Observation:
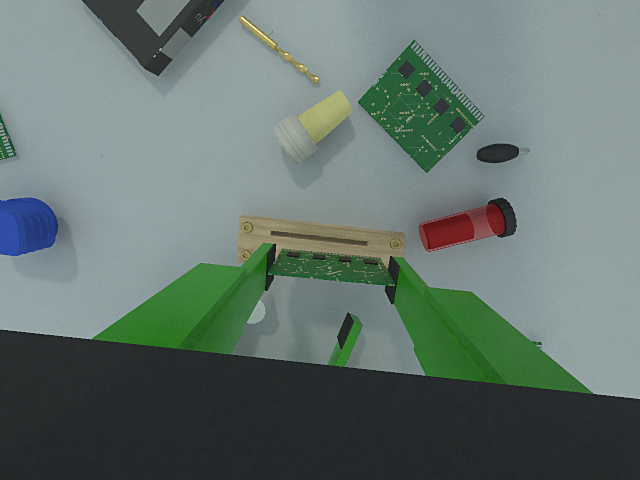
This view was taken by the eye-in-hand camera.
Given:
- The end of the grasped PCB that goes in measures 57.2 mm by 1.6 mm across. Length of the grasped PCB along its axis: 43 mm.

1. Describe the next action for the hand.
Shift the grasped PCB 7.3 mm left and 7.9 mm up in the image. Then push it straight in.
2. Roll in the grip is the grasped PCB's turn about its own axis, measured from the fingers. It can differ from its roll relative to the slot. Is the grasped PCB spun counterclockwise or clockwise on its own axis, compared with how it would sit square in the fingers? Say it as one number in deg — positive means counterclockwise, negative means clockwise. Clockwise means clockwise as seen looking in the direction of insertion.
1
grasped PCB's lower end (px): (330, 254)
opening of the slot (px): (319, 238)
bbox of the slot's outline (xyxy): [270, 230, 368, 246]
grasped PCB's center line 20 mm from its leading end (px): (331, 264)
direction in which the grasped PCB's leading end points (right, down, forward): [0.03, -0.21, 0.98]
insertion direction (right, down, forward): [0.06, -0.22, 0.97]
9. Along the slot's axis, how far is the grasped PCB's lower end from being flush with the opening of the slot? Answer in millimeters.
Unclear when looking along the axis: roughly 0 to 9 mm. A side view would settle it.
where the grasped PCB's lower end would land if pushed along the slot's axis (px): (331, 251)
